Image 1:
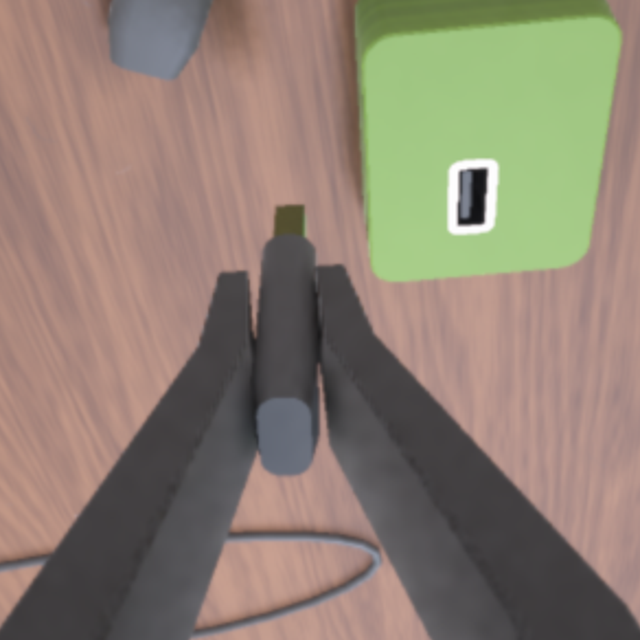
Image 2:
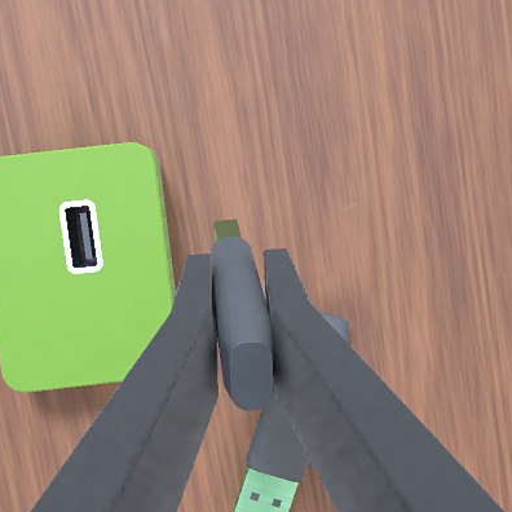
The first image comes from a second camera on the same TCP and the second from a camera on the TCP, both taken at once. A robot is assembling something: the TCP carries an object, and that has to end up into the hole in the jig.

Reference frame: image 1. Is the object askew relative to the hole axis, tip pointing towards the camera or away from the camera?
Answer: Away
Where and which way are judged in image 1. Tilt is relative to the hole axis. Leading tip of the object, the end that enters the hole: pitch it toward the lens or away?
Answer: Toward the lens
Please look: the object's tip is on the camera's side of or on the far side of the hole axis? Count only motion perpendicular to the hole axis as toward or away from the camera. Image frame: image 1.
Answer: Camera's side
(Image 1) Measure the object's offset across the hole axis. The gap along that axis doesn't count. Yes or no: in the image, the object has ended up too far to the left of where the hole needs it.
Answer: Yes
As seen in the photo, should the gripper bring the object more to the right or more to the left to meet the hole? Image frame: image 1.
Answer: It should bring it more to the right.
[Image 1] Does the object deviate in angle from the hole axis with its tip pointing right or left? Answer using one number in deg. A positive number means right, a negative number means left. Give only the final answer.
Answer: 0
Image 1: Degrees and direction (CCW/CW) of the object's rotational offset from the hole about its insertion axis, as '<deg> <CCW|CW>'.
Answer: 3 CW
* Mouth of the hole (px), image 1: [472, 197]
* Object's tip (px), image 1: [291, 240]
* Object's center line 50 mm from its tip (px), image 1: [285, 435]
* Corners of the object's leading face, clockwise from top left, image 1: [274, 204], [304, 203], [307, 274], [278, 275]
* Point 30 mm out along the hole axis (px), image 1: [504, 331]
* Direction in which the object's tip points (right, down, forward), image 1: [0.01, -0.51, 0.86]
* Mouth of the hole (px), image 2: [81, 237]
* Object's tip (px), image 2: [227, 248]
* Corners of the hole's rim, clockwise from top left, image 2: [64, 207], [89, 205], [97, 265], [73, 268]
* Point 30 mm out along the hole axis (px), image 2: [53, 250]
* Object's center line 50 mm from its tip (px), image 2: [251, 375]
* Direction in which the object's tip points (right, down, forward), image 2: [-0.09, -0.41, 0.91]
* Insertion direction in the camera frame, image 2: [-0.04, -0.15, 0.99]
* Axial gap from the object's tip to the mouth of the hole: 11.8 mm
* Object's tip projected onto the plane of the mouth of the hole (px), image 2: [226, 243]
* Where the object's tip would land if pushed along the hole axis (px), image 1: [288, 191]
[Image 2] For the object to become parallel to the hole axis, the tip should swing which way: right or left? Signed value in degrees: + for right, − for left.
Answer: 3
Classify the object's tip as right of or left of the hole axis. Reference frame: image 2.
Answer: Right
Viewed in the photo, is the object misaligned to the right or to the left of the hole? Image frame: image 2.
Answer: Right
